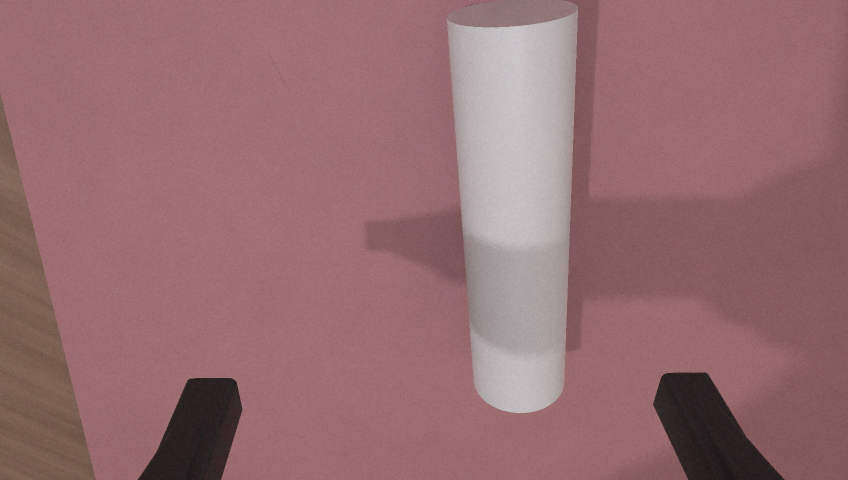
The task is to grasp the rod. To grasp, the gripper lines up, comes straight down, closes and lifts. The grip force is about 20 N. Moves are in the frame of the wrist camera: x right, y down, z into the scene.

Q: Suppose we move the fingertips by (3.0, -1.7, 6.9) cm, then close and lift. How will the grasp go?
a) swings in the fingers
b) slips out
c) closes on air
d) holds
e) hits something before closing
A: d

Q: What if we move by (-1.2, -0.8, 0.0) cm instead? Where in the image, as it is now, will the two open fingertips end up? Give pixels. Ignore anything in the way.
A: (187, 359) and (604, 355)

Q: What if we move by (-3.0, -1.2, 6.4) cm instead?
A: (209, 311) and (496, 309)

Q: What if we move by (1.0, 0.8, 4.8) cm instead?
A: (318, 379) and (626, 375)

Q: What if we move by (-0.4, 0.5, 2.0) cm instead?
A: (248, 394) and (611, 390)

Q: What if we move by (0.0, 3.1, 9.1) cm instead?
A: (313, 414) and (565, 410)

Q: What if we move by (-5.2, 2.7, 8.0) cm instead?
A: (166, 410) and (432, 407)

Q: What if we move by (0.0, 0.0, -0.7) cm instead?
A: (230, 402) and (668, 397)
